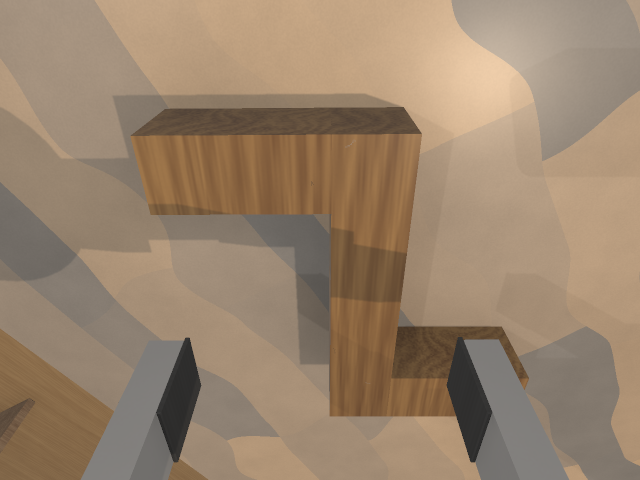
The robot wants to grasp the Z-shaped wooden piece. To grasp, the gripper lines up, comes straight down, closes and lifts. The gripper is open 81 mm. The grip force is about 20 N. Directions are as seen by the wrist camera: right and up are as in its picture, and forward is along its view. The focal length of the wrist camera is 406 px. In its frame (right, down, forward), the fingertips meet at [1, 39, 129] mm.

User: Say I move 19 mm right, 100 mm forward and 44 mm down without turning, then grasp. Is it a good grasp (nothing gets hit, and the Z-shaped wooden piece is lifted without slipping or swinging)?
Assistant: No
